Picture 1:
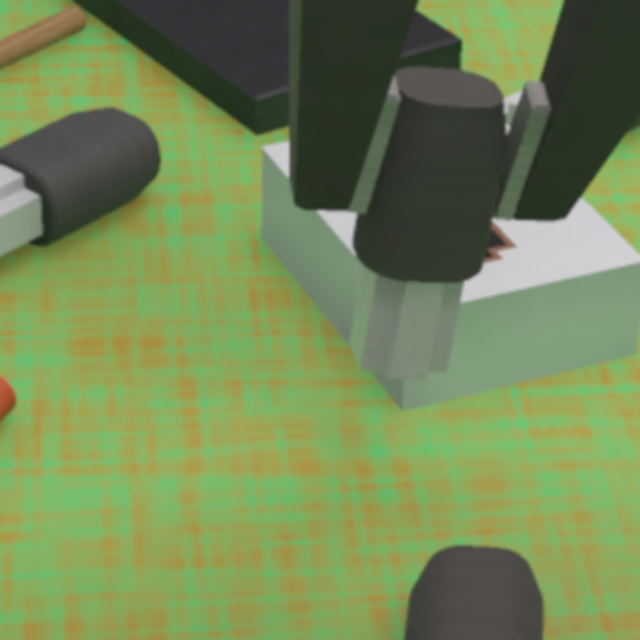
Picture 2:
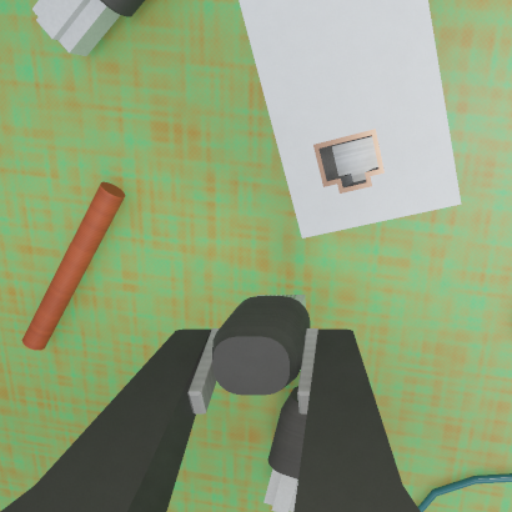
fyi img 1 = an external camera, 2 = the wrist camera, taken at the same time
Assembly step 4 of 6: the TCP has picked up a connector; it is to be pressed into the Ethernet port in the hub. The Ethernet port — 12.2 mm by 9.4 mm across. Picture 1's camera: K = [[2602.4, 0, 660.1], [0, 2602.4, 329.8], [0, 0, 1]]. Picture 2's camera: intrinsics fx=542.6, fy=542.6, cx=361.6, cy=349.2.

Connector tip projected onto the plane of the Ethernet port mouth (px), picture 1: [396, 383]
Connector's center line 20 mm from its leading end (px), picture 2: [268, 332]
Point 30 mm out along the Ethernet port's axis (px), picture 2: [320, 167]
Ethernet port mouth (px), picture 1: [458, 241]
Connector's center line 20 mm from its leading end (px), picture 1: [423, 223]
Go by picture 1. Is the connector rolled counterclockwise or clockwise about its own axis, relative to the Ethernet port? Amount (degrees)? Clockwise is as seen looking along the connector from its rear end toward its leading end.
13 degrees clockwise
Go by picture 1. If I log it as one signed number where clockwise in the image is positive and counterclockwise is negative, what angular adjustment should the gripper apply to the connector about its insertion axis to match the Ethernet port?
-13°
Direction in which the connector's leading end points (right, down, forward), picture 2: [0.00, -0.34, 0.94]
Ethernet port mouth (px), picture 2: [348, 158]
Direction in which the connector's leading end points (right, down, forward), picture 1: [-0.21, 0.86, 0.46]
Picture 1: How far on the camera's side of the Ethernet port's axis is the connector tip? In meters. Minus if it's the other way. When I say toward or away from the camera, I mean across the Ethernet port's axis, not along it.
0.0370
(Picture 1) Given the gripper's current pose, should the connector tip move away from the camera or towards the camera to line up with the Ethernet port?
Away
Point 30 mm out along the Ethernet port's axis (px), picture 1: [467, 53]
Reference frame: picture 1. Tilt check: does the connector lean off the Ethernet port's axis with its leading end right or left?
Left
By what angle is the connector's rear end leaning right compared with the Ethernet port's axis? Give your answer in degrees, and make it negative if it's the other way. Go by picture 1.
7
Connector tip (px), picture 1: [397, 359]
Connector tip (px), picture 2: [282, 307]
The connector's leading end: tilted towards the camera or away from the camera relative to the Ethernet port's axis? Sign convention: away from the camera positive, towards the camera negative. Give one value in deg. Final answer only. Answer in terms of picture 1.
-4
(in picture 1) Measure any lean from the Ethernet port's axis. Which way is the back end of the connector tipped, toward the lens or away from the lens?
Away from the lens
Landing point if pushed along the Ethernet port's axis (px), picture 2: [286, 302]
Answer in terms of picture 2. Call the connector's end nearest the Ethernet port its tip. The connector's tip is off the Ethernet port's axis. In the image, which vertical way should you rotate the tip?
Up
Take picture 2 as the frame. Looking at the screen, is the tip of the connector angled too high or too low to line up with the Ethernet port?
Too low
